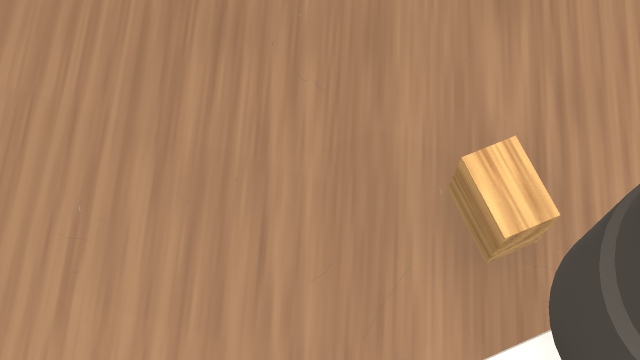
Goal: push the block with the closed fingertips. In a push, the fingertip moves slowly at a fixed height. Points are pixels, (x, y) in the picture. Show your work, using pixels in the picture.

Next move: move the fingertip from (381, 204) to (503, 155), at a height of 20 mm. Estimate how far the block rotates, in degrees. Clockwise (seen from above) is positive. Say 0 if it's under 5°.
Center of mass: (500, 201)
Looking along the push, its line passes 17 mm left of the center of mass.
Pushing on the left turns it clockwise.
Answer: 74
